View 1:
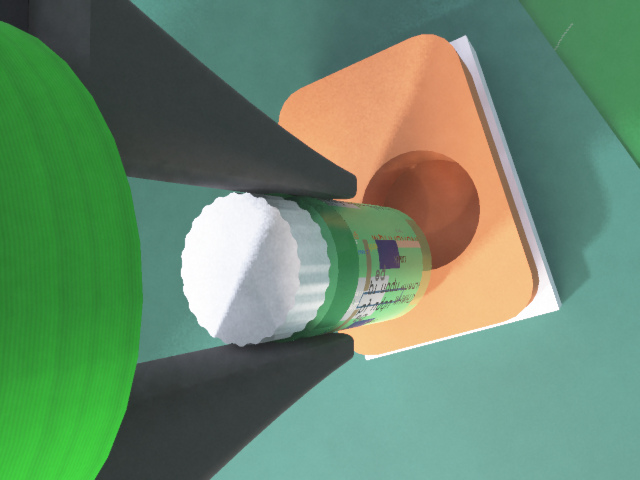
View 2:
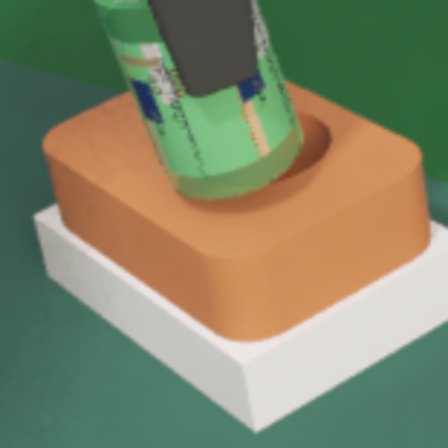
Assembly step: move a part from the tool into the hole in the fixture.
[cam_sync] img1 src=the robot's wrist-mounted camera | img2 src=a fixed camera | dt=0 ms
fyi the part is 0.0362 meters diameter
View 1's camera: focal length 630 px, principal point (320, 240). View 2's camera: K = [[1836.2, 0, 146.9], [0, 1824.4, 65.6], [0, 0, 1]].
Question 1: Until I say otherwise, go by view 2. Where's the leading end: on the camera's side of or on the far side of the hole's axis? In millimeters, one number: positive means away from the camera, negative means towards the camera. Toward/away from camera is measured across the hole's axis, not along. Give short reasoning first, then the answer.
View 2: leading end at (236, 161), hole at (257, 146)
View 1: leading end at (380, 263), hole at (418, 210)
Let g be the gap along the axis, d the offset away from view 2's camera, and s the offset to the right in view 2
s ≈ -6.0 mm
In view 2 it looks -2.6 mm out along the axis: 0.87 g + 0.5 d = -2.6
In view 1 it looks 18.9 mm across the axis (down is positive): -1.0 d = 18.9
Solving: g = 7.9 mm, d = -18.9 mm
=> -18.9
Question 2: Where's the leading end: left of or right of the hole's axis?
Left
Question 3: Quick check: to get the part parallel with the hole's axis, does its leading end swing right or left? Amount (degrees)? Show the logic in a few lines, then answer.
Leading end at (236, 161)
10 mm back along its center line: (224, 129)
If it were straight, that would be at (229, 126)
The difference has a component of 6.1 px left
At about 4.02 px/mm, that's 6.1 / 4.02 = 1.5 mm
Its back end leans asin(1.5 / 10) = 9° that way, so its leading end points right
=> Left, 9°
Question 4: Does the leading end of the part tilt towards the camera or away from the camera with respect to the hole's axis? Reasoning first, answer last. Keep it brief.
If it were straight, the part would be seen about 60° from end-on
It's seen about 58° from end-on
Its back end leans 60 - 58 = 2° towards the camera, so its leading end points away from the camera
=> Away
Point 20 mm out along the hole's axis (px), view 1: (401, 207)
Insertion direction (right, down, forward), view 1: [0.40, 0.01, 0.92]
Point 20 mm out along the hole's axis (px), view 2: (245, 80)
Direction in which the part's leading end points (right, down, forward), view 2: [0.32, 0.82, 0.47]
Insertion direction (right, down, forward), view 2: [0.18, 0.88, 0.45]
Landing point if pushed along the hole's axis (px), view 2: (241, 187)
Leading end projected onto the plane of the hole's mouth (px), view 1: (388, 262)
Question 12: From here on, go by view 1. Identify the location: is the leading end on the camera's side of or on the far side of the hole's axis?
Far side
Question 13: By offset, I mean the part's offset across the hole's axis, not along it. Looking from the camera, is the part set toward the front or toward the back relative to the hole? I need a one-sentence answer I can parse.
It is set toward the back.
